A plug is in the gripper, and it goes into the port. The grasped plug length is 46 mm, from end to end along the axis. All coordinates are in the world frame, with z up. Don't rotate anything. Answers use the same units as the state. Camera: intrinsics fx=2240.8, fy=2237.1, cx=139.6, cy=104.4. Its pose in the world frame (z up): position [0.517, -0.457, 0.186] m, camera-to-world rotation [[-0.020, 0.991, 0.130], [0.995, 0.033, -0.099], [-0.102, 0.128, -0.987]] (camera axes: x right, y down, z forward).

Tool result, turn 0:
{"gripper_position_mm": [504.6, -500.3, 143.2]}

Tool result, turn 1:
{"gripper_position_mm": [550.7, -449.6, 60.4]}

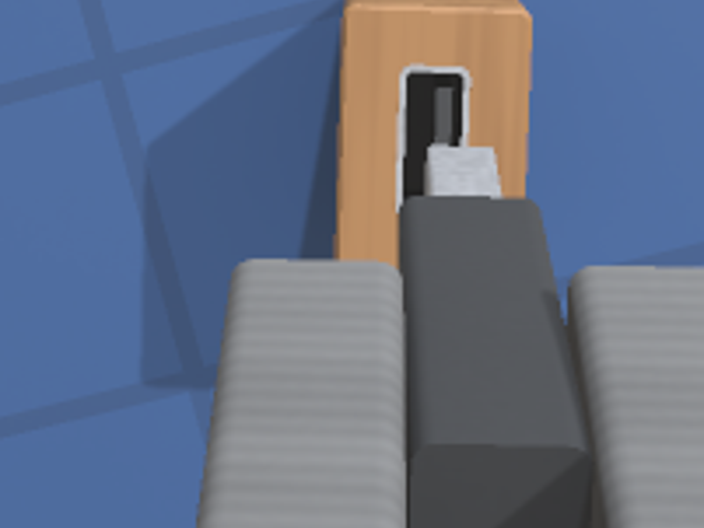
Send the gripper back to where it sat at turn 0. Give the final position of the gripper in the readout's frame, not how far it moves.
[504.6, -500.3, 143.2]
